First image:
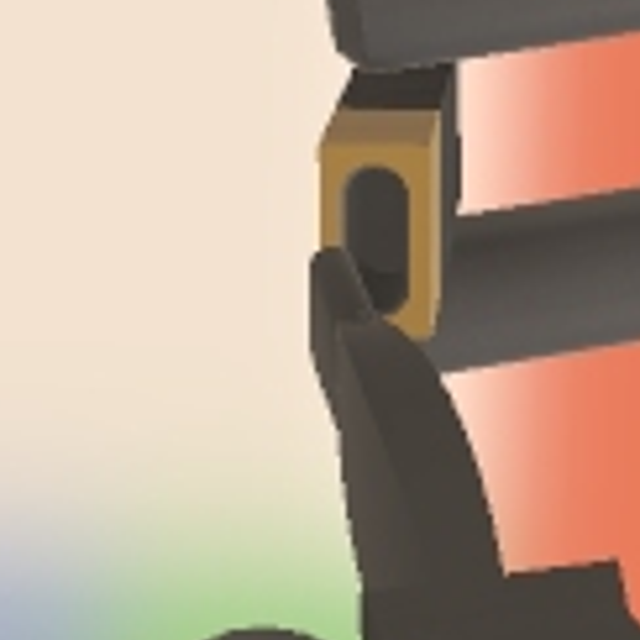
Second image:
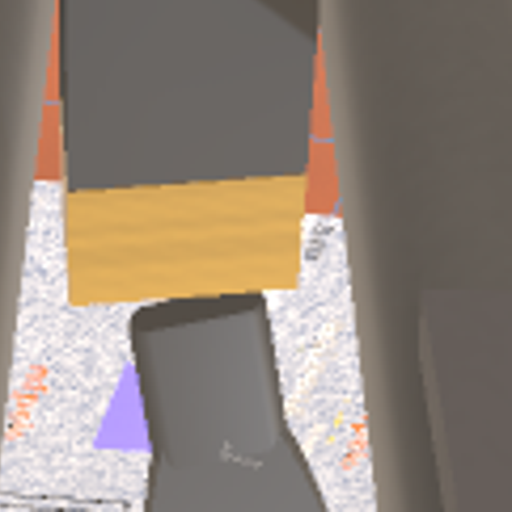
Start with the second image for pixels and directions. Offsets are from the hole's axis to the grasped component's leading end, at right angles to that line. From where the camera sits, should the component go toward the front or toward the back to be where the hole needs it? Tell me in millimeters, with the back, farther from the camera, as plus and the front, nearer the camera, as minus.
-2.2 mm
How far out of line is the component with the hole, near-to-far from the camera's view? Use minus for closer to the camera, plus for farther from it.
+2.2 mm
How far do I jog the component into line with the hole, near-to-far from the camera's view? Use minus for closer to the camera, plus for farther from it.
-2.2 mm
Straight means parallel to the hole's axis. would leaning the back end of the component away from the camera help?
yes
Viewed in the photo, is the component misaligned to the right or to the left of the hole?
Right
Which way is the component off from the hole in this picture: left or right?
right
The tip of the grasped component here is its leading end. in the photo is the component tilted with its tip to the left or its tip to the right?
left
